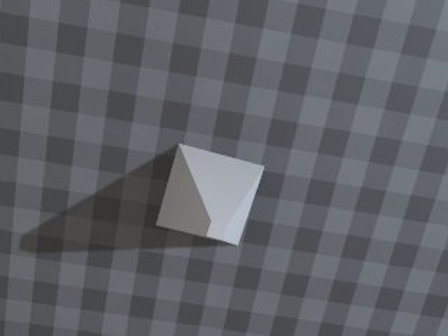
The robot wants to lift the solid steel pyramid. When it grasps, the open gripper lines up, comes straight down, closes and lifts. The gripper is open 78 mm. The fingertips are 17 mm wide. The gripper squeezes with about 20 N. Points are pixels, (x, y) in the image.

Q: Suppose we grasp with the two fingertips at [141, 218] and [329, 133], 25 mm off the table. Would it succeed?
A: No.
